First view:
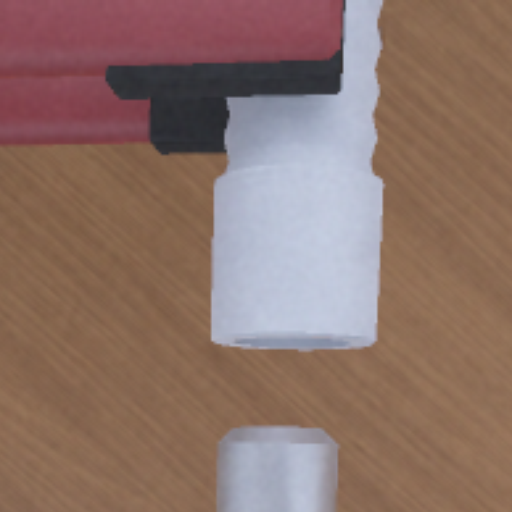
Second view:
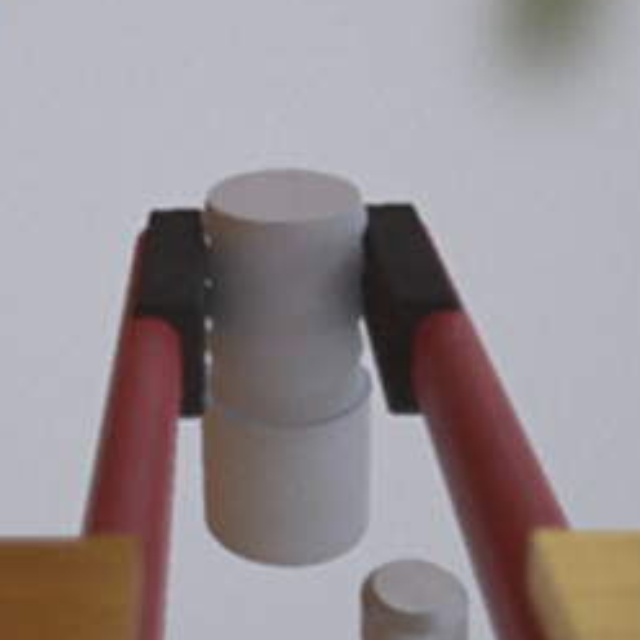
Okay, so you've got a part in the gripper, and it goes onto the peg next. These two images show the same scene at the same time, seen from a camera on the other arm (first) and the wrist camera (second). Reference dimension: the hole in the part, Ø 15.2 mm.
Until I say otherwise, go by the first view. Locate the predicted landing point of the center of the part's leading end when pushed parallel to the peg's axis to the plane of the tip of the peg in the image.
(290, 434)
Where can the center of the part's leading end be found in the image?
(292, 343)
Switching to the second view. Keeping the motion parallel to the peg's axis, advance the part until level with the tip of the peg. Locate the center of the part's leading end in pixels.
(289, 587)
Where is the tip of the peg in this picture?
(414, 584)
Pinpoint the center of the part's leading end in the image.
(286, 514)
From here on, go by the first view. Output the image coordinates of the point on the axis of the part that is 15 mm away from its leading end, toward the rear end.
(297, 222)
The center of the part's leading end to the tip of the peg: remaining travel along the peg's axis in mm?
11.7 mm
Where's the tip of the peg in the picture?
(278, 428)
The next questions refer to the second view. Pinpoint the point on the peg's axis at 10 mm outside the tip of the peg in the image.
(414, 521)
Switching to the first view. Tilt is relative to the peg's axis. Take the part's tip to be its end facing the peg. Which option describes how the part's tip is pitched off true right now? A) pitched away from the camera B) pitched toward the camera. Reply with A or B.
A
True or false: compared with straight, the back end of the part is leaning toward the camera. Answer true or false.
true
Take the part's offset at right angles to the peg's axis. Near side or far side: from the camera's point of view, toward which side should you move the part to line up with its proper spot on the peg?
Near side
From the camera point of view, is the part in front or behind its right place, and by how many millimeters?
Behind, 16.3 mm
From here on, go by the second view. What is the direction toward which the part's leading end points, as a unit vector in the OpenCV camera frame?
[0.04, 0.94, 0.33]
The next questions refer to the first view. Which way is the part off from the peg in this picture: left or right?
right
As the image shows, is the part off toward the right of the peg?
Yes
